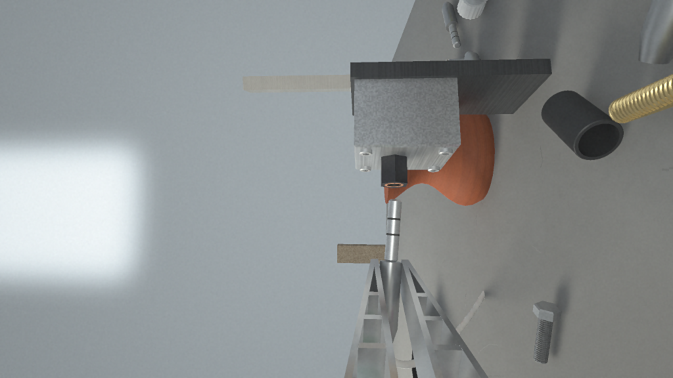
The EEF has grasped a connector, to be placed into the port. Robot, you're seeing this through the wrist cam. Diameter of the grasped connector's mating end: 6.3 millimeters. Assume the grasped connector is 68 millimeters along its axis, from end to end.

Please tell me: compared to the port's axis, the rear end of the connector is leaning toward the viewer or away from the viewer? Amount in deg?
6° away
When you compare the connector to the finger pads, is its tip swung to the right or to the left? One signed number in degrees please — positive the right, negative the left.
+4
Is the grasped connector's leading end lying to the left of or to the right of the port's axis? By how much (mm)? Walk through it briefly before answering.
Tip at (395, 199), port at (394, 185)
Gap along the axis ≈ 7.3 mm
Pushed straight in, it lands at (395, 185)
Its miss has a component of 1.2 px to the right
Scale that way ≈ 2.06 px/mm
Offset = 1.2 / 2.06 = 0.6 mm
Answer: 0.6 mm right
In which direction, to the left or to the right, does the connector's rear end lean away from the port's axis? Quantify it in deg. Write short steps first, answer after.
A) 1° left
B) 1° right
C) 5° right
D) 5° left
Tip at (395, 199)
50 mm back along its center line: (387, 303)
If it were straight, that would be at (397, 306)
The difference has a component of 9.3 px to the left
At about 2.16 px/mm, that's 9.3 / 2.16 = 4.3 mm
Its rear end leans asin(4.3 / 50) = 5° that way, so its tip points to the right
Answer: D
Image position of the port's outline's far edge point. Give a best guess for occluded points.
(394, 186)
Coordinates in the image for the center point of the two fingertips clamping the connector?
(388, 272)
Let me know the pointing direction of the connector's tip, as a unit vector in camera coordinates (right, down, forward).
[0.09, -0.99, 0.09]
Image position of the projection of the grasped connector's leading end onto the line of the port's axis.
(394, 199)
